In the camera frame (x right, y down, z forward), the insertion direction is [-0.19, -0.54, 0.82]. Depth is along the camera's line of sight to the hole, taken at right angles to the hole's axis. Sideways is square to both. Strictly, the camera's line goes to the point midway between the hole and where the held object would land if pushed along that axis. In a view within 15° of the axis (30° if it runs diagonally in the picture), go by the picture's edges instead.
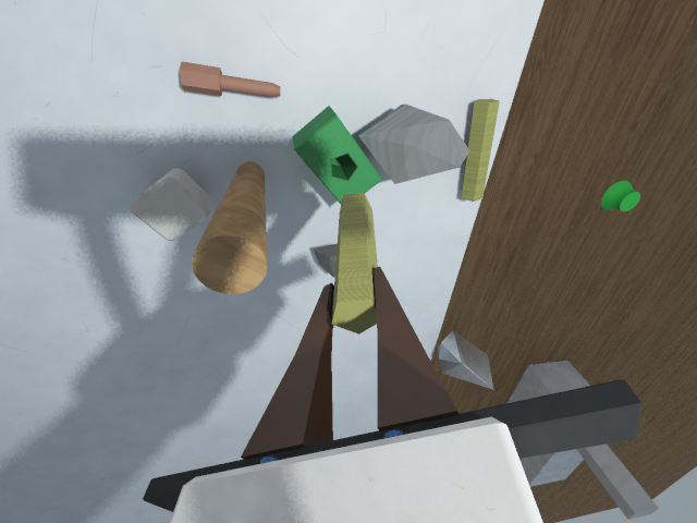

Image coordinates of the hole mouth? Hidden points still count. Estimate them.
[343, 168]
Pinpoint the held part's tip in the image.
[355, 206]
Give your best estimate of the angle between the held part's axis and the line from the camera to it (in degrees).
29°
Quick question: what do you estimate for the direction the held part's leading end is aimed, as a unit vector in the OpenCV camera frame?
[0.00, -0.60, 0.80]
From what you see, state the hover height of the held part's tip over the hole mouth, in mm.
66 mm
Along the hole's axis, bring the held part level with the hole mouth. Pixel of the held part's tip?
[339, 172]
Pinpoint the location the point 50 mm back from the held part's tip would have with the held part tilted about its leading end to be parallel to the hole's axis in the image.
[374, 248]
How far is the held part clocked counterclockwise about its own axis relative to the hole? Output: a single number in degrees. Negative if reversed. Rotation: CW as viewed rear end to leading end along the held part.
-11
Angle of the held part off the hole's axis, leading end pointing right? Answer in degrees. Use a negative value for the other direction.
12
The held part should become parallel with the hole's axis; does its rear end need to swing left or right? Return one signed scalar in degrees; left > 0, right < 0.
-12
